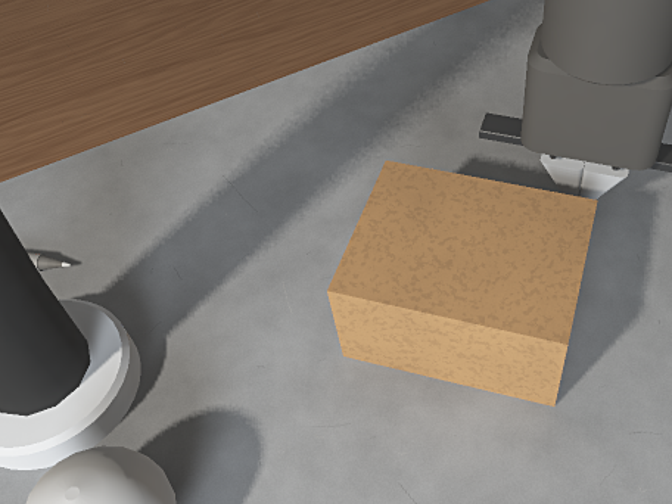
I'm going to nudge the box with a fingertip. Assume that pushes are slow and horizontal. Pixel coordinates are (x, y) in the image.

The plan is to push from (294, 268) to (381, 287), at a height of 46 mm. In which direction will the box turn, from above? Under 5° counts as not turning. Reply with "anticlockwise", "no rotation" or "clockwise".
anticlockwise
